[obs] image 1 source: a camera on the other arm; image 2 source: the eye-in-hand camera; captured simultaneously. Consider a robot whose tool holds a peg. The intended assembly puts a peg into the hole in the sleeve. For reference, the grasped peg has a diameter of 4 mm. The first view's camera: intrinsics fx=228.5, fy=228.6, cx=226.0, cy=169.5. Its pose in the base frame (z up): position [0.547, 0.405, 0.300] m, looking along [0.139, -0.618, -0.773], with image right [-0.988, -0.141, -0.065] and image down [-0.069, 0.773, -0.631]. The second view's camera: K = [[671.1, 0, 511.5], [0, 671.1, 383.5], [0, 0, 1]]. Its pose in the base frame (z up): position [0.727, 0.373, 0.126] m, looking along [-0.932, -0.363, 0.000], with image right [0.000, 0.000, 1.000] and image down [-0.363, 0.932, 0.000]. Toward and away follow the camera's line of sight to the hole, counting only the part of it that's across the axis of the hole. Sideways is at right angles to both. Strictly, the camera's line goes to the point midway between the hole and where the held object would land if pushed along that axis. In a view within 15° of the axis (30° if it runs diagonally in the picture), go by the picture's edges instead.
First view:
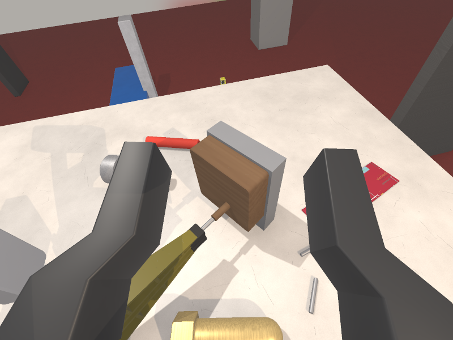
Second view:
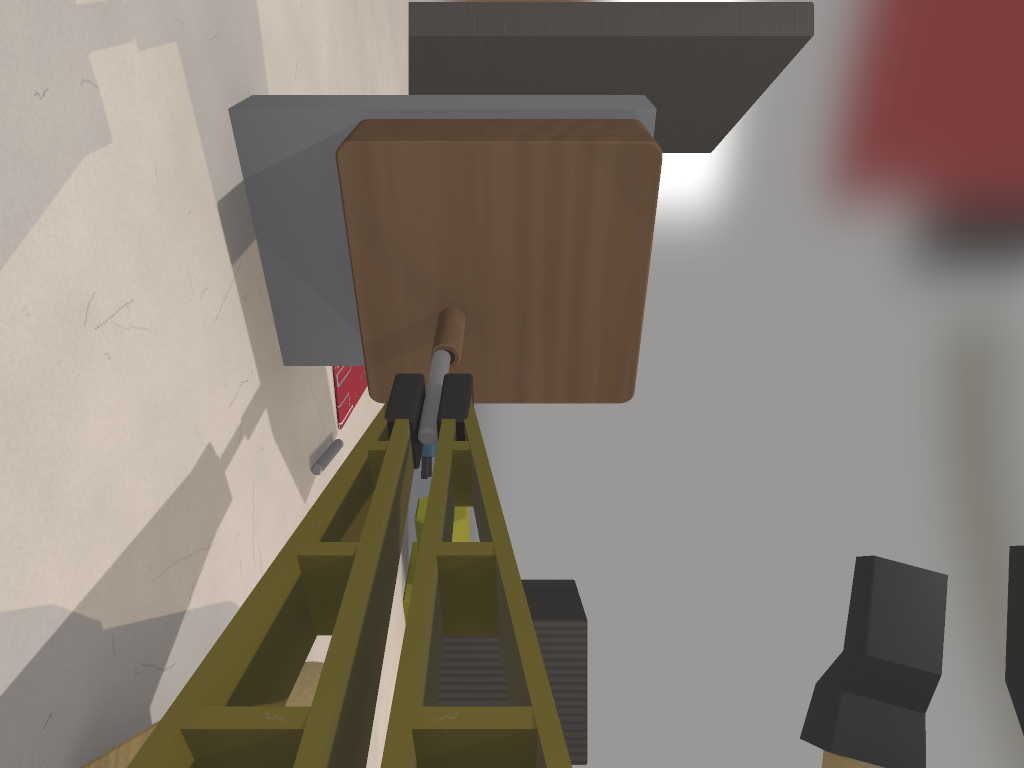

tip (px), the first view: (213, 218)
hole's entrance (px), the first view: (213, 218)
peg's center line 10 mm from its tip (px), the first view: (205, 226)
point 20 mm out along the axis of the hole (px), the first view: (197, 233)
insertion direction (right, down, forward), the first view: [0.69, -0.59, 0.42]
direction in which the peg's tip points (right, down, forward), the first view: [0.69, -0.59, 0.42]
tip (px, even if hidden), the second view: (442, 356)
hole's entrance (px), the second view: (445, 357)
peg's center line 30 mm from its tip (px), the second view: (428, 436)
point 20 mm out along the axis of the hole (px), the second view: (437, 407)
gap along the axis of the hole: 0.1 mm
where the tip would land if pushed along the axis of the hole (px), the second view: (442, 355)
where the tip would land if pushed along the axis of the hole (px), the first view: (213, 218)

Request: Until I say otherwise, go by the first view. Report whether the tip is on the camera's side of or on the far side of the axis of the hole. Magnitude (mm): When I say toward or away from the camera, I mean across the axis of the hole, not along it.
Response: far side, 0.9 mm

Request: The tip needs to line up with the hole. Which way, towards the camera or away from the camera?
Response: towards
